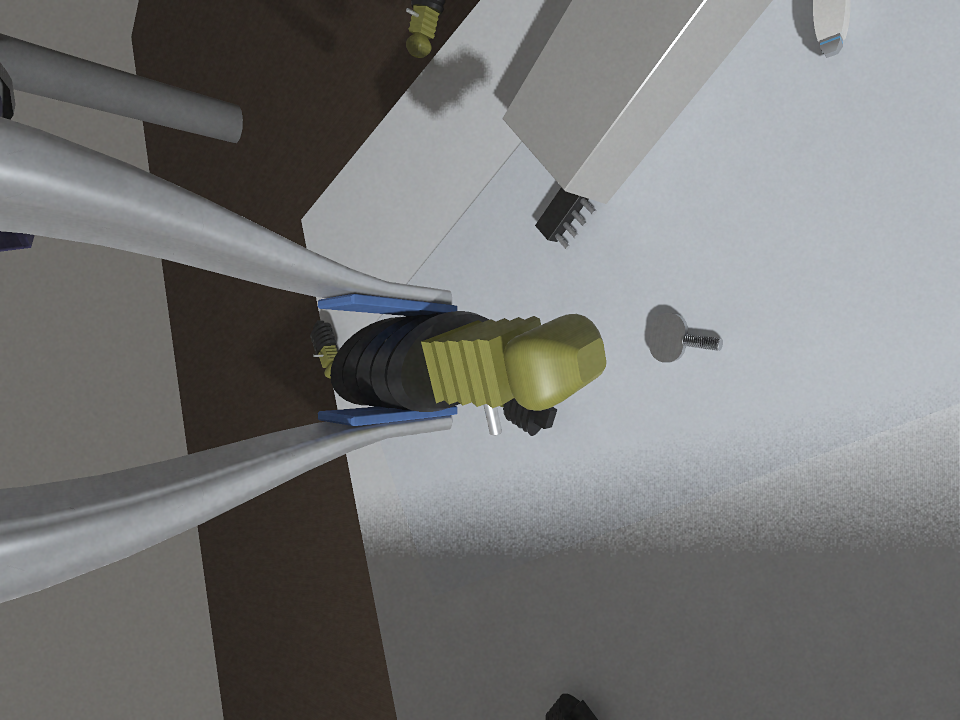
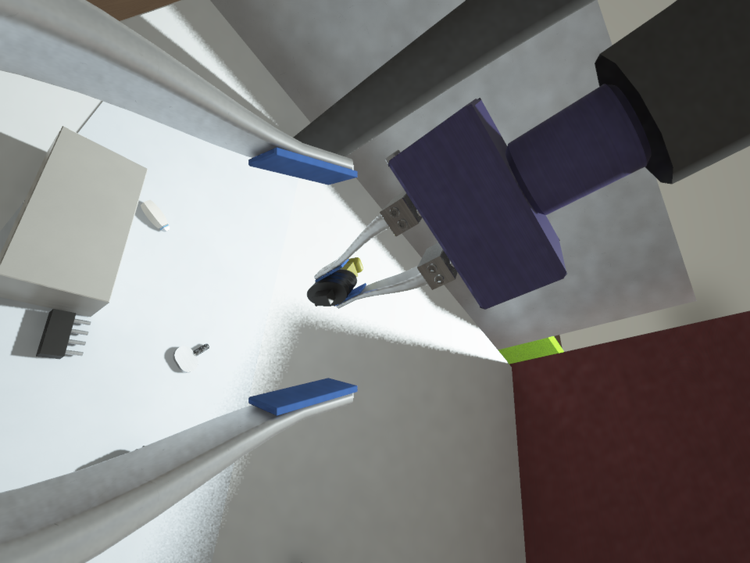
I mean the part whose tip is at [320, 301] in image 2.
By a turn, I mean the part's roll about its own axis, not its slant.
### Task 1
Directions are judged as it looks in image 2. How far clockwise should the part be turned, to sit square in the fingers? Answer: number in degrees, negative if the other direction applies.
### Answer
-18
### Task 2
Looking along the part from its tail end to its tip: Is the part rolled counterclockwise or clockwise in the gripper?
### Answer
Counterclockwise
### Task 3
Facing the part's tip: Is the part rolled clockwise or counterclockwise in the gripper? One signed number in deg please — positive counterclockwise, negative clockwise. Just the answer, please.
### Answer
-18
